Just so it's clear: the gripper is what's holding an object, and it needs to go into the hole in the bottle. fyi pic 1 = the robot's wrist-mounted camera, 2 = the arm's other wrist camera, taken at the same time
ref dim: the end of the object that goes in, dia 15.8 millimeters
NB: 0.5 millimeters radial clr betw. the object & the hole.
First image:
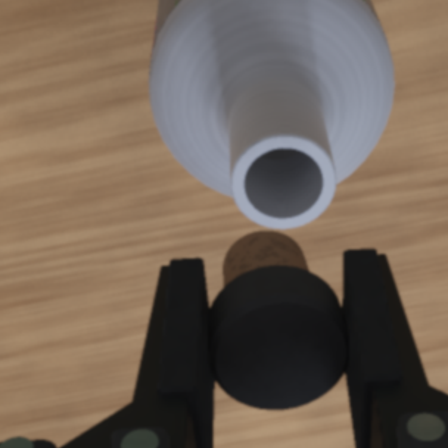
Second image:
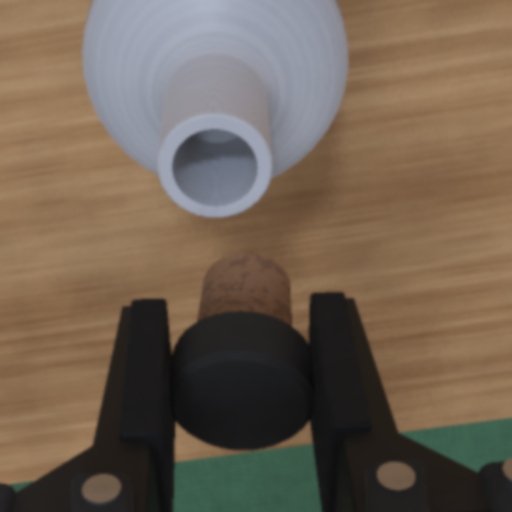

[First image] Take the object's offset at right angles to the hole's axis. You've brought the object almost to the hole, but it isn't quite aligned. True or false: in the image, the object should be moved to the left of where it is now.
False

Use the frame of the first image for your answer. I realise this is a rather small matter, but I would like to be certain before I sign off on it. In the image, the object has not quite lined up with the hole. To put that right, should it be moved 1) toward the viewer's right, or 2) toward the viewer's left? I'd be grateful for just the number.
1

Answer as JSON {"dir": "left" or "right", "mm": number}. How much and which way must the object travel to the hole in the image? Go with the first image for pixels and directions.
{"dir": "right", "mm": 5}

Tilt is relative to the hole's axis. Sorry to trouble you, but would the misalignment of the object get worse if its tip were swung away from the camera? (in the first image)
Yes

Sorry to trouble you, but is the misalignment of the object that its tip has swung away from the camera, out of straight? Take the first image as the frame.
Yes

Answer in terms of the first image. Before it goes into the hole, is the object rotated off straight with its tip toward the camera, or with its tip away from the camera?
It's rotated with its tip away from the camera.

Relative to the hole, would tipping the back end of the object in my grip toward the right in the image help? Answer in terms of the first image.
No

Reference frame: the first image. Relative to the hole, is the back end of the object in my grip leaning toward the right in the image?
Yes

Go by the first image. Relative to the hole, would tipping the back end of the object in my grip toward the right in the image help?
No

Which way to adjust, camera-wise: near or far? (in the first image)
Far.
